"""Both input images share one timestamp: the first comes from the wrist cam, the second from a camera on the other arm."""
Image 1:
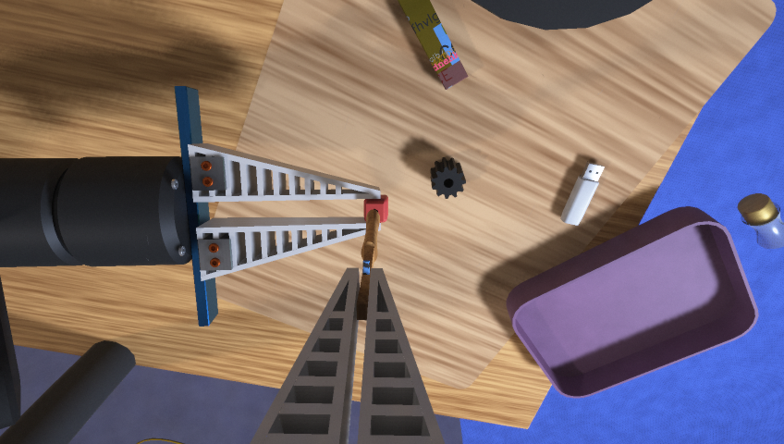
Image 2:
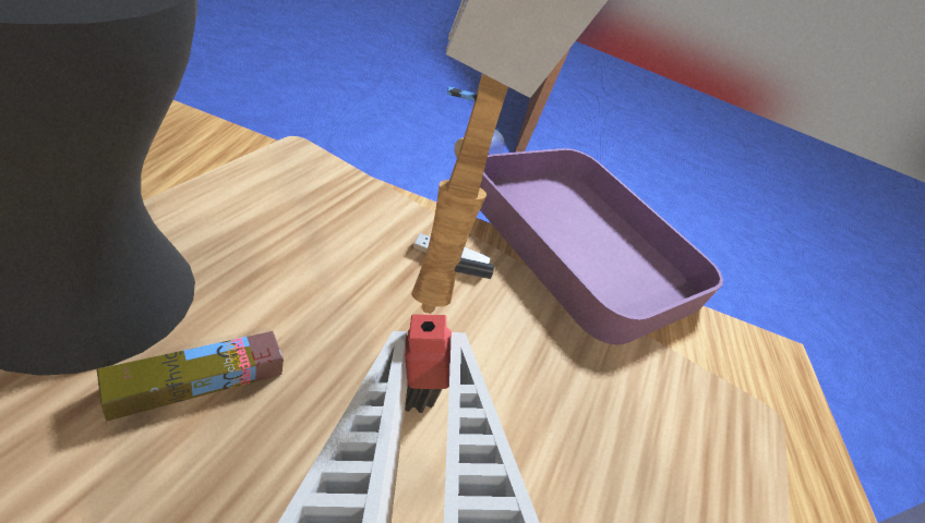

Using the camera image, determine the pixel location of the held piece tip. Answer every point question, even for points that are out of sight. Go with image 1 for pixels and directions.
x=373, y=215

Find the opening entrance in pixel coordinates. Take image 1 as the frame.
x=374, y=212

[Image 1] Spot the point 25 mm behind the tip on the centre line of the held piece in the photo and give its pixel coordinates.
x=371, y=237

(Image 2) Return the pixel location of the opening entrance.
x=428, y=326

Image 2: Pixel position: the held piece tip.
x=427, y=309

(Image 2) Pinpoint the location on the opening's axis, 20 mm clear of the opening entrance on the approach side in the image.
x=425, y=276

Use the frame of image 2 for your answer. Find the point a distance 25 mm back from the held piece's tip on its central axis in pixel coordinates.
x=447, y=241

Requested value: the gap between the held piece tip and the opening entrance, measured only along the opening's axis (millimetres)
7.3

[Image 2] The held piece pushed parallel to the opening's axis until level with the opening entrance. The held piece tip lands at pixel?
x=428, y=326

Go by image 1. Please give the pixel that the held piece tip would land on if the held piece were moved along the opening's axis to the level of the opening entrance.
x=374, y=213

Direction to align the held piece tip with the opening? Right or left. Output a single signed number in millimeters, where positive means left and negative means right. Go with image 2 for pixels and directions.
0.2

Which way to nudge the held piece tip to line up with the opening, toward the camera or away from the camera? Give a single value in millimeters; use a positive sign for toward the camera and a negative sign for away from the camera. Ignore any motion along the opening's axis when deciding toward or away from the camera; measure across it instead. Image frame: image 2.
0.1

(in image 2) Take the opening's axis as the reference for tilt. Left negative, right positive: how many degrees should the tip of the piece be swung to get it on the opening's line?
13.1°

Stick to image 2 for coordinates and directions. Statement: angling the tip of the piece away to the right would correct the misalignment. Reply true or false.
true

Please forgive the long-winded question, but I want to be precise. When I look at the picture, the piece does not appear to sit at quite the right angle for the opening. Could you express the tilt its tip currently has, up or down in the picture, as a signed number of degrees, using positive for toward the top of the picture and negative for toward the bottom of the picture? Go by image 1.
+12.9°

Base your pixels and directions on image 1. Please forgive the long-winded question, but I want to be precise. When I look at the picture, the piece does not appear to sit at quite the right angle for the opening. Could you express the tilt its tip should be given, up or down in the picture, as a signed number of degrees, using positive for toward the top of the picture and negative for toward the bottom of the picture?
-12.9°
